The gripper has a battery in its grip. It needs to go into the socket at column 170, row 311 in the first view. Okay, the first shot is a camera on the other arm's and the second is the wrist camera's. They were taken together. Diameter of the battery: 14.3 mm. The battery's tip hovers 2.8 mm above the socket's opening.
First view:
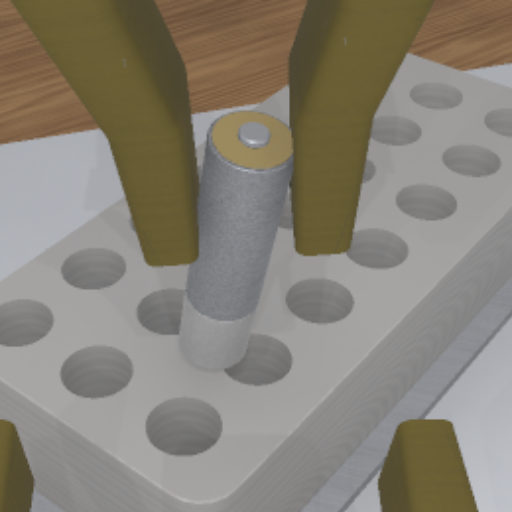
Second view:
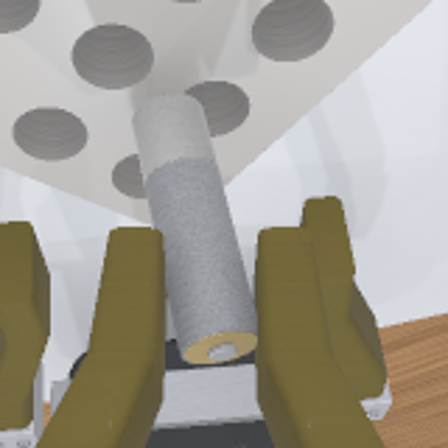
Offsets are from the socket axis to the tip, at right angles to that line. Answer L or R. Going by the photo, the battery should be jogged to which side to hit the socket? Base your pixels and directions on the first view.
L
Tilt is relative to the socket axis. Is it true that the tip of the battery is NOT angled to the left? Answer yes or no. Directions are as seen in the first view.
no
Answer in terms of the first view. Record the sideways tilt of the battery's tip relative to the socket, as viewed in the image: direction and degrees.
Left, 7°
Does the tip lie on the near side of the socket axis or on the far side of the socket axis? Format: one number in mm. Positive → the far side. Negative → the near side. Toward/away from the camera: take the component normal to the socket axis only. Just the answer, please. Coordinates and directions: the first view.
-13.1
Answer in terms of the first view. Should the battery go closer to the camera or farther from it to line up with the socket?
Farther
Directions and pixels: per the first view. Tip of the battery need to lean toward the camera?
Yes
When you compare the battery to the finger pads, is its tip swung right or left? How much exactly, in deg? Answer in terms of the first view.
12 degrees left
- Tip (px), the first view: (212, 343)
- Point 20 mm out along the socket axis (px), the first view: (167, 235)
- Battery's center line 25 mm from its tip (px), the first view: (229, 256)
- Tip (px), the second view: (167, 116)
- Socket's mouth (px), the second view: (113, 58)
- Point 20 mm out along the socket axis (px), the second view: (115, 136)
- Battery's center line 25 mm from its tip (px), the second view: (192, 223)
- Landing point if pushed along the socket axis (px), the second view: (166, 106)
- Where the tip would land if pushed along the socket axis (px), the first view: (212, 352)
